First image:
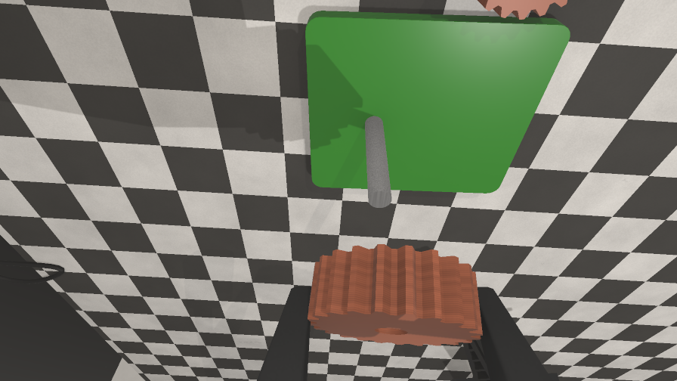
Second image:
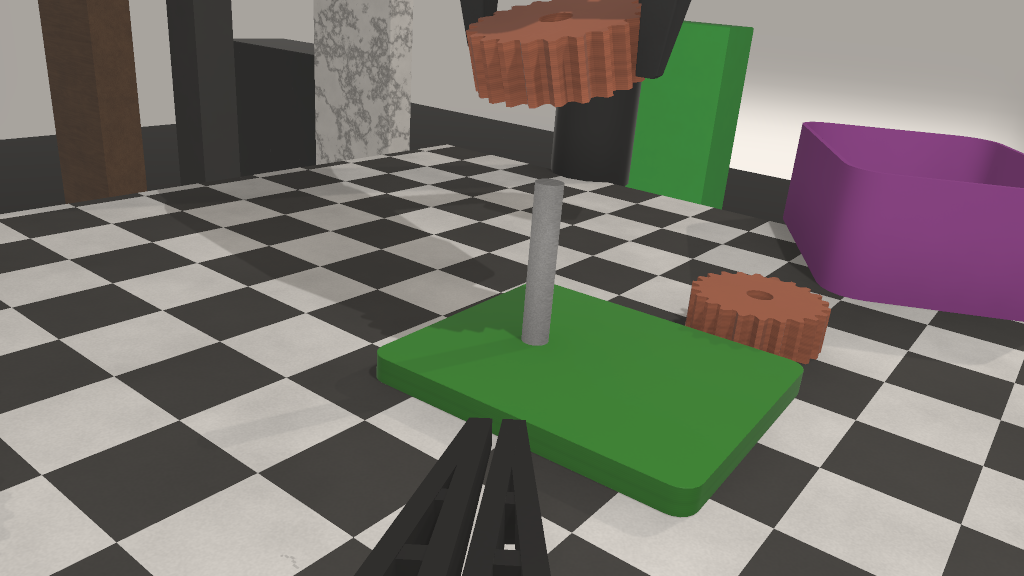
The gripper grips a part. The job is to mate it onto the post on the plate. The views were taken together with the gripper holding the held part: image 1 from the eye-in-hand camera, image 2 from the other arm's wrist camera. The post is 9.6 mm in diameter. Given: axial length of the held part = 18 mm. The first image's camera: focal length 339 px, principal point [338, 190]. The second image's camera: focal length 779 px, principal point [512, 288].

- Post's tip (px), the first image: [380, 199]
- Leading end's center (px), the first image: [392, 275]
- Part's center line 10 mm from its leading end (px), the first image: [391, 305]
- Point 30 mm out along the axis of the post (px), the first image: [384, 261]
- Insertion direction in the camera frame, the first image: [0.03, -0.69, 0.73]
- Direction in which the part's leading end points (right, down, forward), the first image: [0.10, -0.85, 0.52]
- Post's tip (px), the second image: [549, 182]
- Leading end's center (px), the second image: [561, 77]
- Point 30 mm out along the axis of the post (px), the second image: [558, 88]
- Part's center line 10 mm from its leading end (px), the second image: [558, 45]
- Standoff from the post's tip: 33.6 mm
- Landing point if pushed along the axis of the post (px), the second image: [551, 184]
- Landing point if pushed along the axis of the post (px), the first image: [385, 204]

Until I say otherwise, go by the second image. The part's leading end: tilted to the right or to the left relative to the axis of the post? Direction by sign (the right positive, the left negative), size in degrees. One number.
11

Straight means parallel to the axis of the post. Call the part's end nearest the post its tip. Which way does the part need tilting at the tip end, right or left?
Left

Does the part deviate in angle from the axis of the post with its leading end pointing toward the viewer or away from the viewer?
Away

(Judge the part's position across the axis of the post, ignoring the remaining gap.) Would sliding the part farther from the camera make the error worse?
No
